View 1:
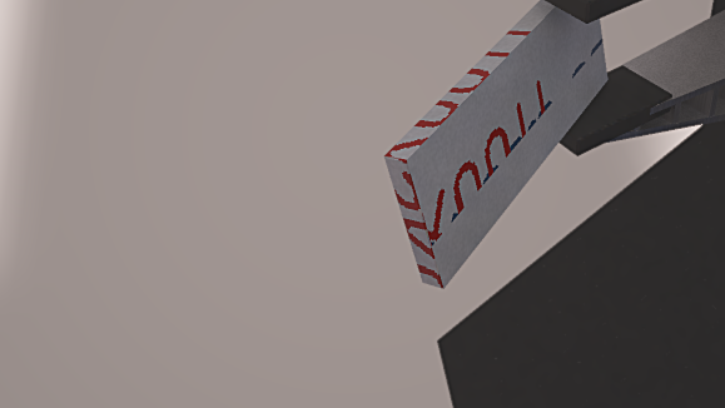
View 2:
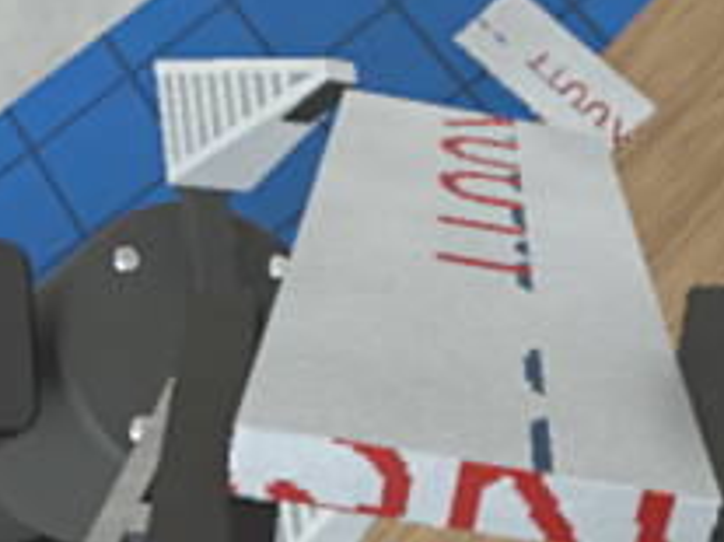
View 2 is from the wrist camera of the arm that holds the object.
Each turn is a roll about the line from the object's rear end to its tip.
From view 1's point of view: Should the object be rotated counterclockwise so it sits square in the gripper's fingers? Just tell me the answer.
no
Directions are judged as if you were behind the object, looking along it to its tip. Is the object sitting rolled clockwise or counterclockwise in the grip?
clockwise
